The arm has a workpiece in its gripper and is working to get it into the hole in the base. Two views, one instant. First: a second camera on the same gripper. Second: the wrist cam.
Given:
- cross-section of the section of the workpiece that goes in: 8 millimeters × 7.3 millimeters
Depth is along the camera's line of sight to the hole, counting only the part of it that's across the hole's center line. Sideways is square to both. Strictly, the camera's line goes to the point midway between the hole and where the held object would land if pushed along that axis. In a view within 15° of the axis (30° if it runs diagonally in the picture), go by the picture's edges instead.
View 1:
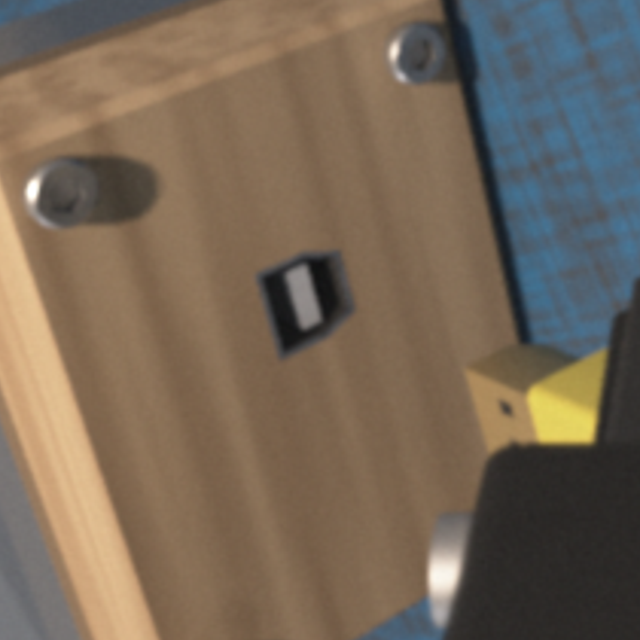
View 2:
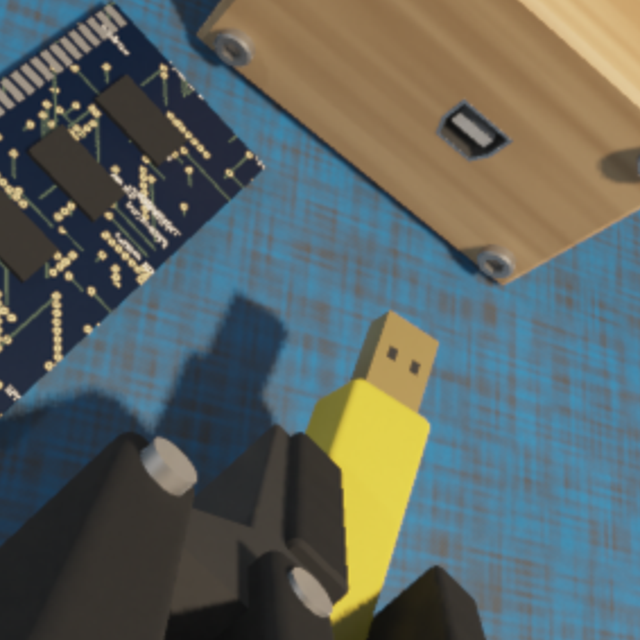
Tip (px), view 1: (512, 391)
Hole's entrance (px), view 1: (307, 299)
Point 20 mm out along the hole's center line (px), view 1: (418, 358)
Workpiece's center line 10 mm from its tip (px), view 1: (579, 421)
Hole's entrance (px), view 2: (470, 133)
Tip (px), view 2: (399, 334)
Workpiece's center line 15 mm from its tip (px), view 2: (366, 430)
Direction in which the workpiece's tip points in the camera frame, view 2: [0.30, -0.78, 0.55]
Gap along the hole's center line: 37.3 mm
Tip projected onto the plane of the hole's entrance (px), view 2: (490, 144)
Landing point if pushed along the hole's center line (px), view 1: (291, 274)
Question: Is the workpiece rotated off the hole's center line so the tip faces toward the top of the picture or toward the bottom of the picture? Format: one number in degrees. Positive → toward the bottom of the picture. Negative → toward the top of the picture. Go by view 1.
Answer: 2
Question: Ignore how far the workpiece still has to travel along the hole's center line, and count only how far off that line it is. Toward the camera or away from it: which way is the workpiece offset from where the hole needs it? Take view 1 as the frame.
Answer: Toward
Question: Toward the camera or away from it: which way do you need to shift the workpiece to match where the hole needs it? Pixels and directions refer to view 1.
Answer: Away
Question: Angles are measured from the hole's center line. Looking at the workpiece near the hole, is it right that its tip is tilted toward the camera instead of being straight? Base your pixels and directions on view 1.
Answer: No
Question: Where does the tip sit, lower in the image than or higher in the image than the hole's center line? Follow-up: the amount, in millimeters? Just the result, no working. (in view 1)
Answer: 1.3 mm higher
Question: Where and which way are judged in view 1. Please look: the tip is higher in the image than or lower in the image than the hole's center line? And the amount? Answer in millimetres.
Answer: 1.3 mm higher
